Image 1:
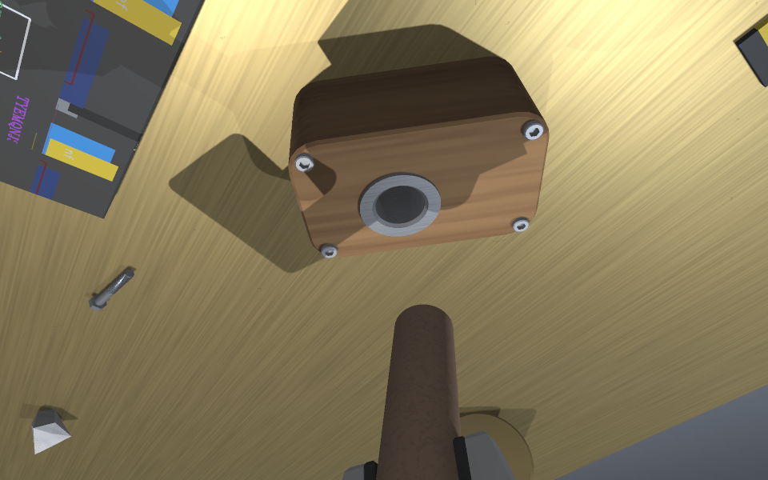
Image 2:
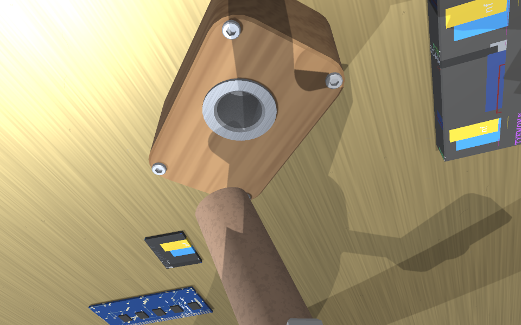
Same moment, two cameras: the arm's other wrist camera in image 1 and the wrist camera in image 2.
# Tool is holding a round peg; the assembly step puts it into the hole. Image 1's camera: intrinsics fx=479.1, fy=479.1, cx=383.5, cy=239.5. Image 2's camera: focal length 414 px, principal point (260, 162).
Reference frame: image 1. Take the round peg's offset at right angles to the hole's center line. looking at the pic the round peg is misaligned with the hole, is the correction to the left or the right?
to the left
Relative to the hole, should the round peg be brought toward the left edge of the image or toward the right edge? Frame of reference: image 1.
It should be brought toward the left edge.
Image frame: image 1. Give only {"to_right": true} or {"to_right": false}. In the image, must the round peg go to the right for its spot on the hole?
{"to_right": false}
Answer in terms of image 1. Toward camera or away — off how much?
3.2 mm away from the camera.
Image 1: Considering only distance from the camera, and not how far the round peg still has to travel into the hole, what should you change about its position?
Move it closer to the camera
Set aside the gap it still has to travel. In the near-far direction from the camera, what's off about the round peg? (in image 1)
It's too far from the camera.
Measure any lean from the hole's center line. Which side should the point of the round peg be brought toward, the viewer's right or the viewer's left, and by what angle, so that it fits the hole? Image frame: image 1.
The viewer's left, 7°
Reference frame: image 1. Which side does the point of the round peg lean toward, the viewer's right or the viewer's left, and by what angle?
The viewer's right, 7°
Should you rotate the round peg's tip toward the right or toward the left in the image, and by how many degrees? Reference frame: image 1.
Toward the left, 7°
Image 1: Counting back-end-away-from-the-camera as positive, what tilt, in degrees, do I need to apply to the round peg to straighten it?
23 degrees
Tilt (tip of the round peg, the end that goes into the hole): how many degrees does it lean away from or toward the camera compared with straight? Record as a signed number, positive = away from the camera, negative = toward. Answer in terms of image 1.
23°
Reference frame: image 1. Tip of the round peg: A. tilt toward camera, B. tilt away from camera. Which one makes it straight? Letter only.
A
